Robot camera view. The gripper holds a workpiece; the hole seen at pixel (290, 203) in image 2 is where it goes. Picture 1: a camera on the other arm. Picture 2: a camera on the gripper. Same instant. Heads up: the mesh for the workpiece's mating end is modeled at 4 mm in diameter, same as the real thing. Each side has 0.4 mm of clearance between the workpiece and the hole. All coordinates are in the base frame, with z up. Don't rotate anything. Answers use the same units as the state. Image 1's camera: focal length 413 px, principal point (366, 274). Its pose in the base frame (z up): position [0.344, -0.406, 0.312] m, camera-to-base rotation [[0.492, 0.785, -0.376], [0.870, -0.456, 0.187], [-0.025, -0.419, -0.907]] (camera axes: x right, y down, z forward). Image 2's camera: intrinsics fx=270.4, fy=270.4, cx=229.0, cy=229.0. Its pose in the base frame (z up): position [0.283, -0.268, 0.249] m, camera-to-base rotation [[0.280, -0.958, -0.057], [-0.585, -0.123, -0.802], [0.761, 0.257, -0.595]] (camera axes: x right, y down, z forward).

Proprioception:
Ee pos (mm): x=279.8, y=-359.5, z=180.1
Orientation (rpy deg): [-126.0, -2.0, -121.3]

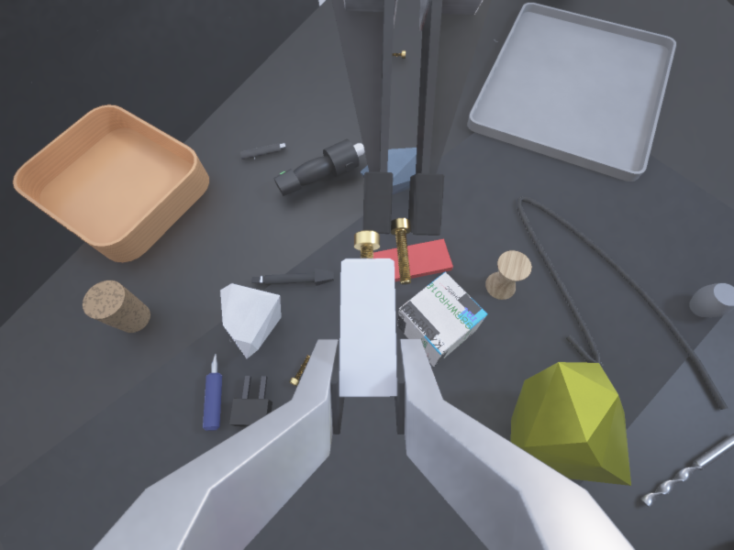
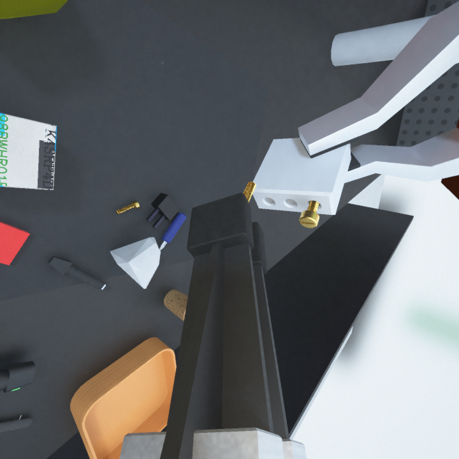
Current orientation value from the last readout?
[-126.0, -2.0, -121.3]
